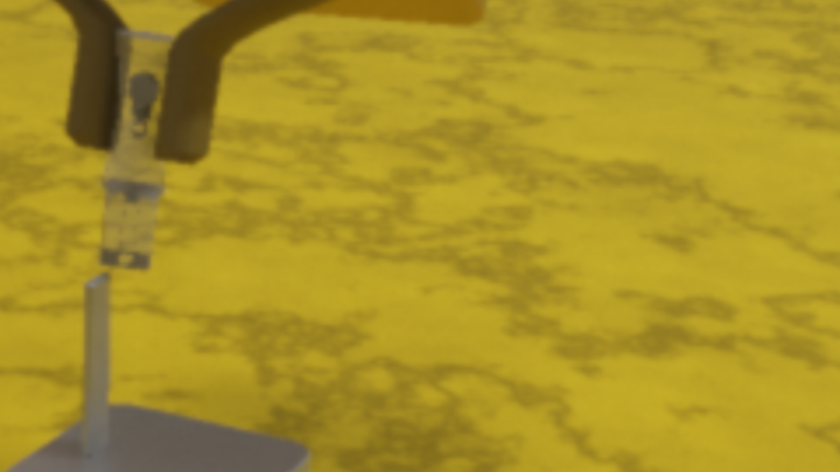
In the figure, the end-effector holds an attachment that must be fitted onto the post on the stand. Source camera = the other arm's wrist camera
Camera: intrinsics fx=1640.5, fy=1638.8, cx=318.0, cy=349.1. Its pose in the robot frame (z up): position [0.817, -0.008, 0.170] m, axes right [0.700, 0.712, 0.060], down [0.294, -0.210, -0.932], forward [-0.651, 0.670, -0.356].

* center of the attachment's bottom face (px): [125, 259]
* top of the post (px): [97, 278]
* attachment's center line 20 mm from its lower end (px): [137, 143]
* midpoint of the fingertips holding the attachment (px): [134, 156]
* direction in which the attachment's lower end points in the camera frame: [-0.14, 0.95, 0.27]
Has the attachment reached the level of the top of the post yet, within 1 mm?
yes
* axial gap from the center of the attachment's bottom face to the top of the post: 1 mm
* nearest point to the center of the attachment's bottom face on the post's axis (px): [97, 272]
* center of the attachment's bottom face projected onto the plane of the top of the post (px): [125, 264]
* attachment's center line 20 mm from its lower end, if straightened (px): [127, 144]
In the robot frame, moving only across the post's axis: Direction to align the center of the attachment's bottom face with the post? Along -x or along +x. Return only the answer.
+x
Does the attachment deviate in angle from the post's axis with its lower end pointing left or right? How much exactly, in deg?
5.0 deg left
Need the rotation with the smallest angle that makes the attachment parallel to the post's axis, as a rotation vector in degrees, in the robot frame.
[7, 1, 0]
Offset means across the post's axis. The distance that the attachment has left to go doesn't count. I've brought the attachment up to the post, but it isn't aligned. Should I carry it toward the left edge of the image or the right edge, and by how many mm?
The left edge, 5 mm
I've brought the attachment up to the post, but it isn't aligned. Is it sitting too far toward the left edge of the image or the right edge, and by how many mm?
The right edge, 5 mm
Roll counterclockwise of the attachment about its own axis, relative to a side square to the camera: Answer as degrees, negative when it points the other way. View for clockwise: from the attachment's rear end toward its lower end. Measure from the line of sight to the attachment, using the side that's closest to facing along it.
-0.3
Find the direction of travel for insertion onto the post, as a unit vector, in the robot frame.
[0.00, 0.00, -1.00]
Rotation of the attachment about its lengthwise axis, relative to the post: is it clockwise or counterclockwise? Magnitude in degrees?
26.9 deg counterclockwise
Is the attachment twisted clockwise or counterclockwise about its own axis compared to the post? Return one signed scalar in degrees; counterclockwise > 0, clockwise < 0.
+26.9
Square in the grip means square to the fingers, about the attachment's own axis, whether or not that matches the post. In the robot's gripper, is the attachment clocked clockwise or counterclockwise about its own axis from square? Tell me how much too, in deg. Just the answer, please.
27.0 deg counterclockwise
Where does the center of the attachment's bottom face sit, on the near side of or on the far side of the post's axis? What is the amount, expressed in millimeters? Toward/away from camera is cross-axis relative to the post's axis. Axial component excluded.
7 mm to the far side
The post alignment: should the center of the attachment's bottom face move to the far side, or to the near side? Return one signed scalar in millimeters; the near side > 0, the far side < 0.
+7
